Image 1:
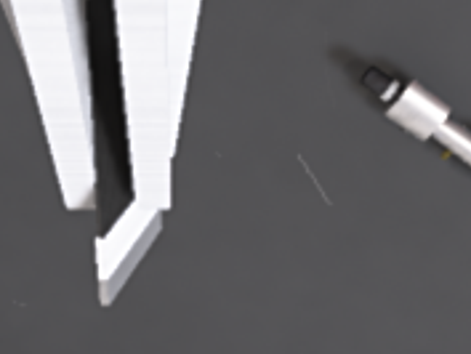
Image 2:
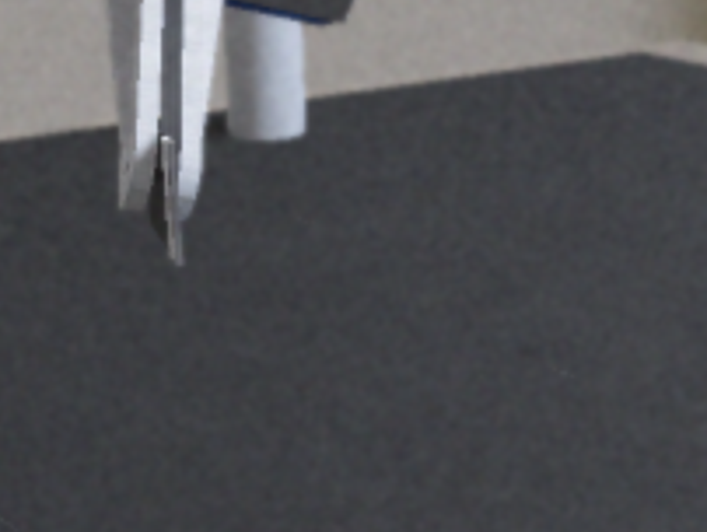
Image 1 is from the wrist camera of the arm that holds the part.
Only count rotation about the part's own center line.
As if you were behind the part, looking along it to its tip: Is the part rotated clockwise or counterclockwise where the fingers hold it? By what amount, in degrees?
16.2 degrees clockwise

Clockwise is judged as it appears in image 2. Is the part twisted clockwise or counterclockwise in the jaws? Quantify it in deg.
16.2 degrees counterclockwise

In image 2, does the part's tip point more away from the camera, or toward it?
Toward
